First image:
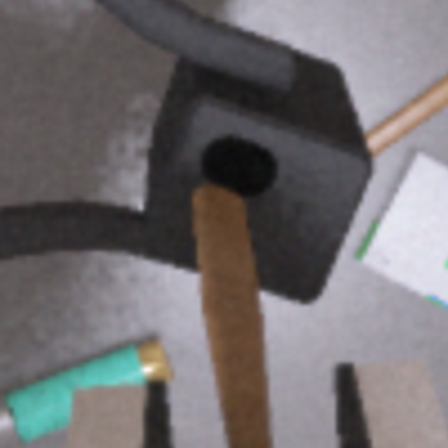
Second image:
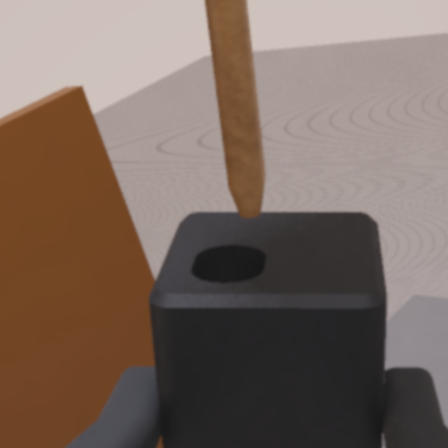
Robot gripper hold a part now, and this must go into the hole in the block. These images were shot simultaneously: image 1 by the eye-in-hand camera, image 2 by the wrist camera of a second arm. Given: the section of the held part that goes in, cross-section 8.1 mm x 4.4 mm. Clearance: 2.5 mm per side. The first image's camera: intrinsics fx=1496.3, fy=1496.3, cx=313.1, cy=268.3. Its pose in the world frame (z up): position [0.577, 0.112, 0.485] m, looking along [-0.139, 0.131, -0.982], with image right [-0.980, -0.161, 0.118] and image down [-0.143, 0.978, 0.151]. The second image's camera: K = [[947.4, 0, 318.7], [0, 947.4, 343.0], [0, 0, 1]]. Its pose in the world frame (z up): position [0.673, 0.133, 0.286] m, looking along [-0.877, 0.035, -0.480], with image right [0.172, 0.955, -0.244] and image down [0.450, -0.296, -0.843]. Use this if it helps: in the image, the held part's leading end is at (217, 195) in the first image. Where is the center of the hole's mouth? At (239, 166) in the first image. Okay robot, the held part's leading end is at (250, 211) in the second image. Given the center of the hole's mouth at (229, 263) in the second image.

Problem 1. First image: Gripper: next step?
Tilt the part's rear end 4 deg to the far side, pivoting on its leading end. Shift the part 0.0039 m right and 0.0019 m to the near side. Then push it straight in.
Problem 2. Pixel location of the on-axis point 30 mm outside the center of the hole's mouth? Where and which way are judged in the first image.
(245, 232)
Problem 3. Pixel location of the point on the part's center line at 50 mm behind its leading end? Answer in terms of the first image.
(231, 300)
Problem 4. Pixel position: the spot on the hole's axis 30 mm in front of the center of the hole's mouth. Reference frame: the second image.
(217, 25)
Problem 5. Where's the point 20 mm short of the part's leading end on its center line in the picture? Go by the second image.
(231, 46)
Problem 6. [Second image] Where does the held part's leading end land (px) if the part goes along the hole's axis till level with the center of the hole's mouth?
(253, 271)
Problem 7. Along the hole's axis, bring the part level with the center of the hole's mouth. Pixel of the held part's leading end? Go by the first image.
(216, 179)
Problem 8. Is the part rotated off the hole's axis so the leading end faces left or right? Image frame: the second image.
right
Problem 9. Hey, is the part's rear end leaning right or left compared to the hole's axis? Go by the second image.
left
